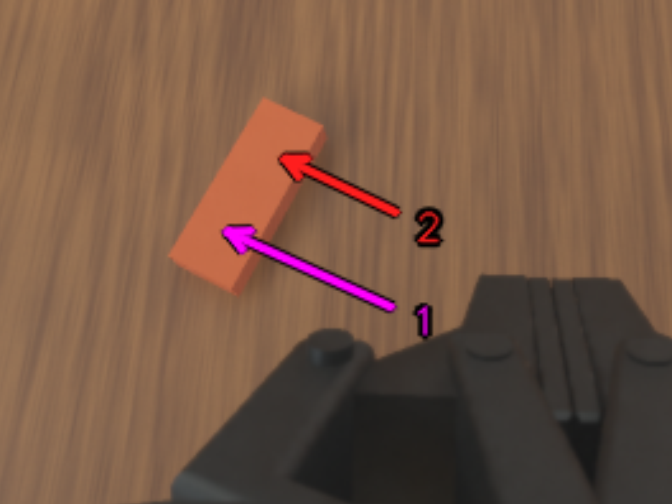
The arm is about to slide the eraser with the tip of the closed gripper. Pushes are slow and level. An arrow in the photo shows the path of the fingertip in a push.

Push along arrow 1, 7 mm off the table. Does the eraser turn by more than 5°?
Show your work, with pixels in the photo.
The push goes from (391, 307) to (228, 231).
In the photo, it goes mostly left.
The center of mass is at (251, 194).
The push's line passes below the center of mass.
Pushing left, below the center of mass, turns it clockwise.
Answer: Yes
